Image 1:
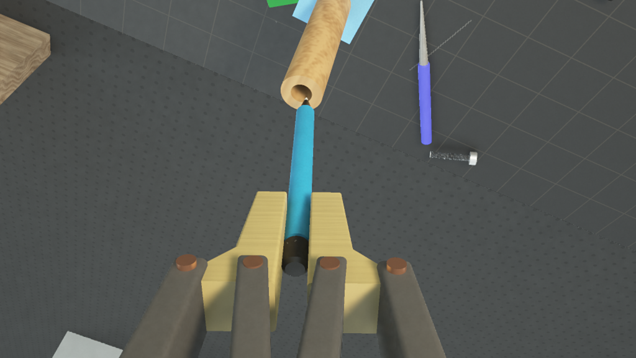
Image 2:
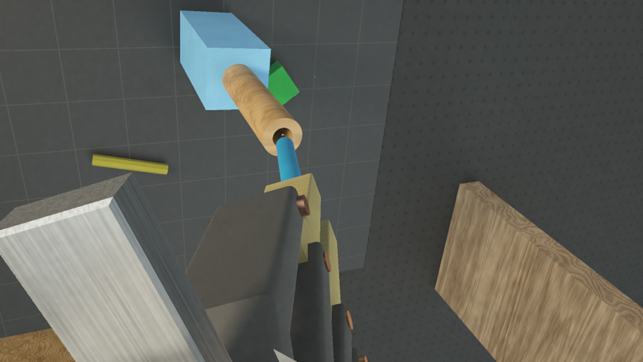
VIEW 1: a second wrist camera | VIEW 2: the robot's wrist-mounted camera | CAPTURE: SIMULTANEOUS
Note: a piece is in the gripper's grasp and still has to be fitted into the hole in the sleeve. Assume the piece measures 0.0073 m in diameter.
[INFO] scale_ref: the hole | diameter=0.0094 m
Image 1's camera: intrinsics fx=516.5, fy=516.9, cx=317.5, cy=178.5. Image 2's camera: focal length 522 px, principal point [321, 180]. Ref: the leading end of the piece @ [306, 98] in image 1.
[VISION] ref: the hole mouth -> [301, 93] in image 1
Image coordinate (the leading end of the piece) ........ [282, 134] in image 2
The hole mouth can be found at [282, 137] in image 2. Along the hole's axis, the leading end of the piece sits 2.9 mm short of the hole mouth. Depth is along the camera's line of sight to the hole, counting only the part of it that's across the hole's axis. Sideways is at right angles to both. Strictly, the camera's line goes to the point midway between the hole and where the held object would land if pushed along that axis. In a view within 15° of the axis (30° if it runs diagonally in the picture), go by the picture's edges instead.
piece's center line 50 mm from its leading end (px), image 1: [302, 161]
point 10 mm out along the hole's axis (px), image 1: [296, 107]
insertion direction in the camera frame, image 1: [0.20, -0.71, 0.68]
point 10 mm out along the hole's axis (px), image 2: [290, 147]
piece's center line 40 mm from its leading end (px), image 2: [289, 169]
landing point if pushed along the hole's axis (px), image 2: [280, 132]
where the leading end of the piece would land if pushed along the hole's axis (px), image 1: [307, 94]
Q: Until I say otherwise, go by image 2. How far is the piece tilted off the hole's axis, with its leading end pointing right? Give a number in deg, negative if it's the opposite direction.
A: 9
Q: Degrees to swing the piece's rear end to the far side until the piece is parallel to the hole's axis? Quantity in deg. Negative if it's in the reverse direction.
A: 14
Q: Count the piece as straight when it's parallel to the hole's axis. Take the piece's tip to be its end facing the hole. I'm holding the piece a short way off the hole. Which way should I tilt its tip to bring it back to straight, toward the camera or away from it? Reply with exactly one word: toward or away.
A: toward
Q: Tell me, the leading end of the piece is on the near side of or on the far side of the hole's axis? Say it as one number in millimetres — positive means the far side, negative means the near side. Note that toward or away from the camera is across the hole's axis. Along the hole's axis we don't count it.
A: -2.7
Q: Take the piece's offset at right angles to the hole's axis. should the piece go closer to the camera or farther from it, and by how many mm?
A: farther from the camera, 2.7 mm
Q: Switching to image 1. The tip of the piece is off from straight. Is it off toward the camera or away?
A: away
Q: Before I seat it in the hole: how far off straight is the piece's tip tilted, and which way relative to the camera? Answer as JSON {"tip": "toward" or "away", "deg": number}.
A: {"tip": "away", "deg": 15}
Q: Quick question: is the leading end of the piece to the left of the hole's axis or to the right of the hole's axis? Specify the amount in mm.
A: right, 2.7 mm
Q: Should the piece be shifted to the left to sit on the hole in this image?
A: Yes
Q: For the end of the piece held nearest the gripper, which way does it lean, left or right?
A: right
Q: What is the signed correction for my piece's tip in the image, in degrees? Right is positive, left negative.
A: 7°
